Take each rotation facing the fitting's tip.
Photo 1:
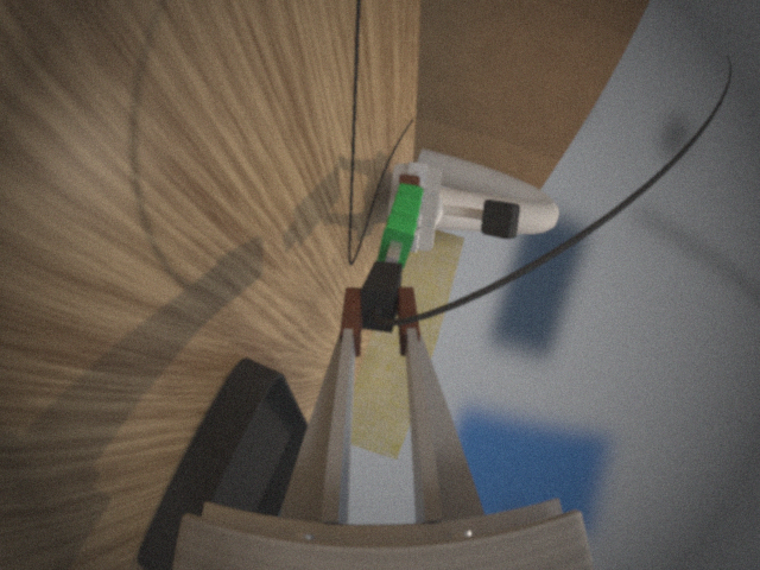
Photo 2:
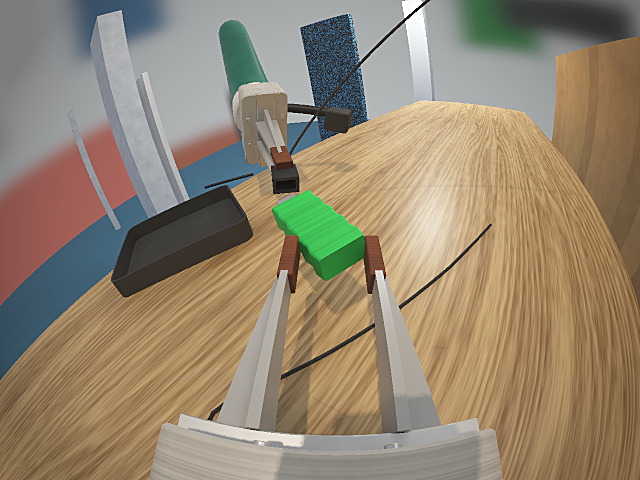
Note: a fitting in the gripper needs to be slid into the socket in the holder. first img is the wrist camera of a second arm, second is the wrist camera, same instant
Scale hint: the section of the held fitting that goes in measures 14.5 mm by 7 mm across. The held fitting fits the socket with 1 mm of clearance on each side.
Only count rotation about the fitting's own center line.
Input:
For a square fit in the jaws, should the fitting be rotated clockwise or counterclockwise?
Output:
counterclockwise
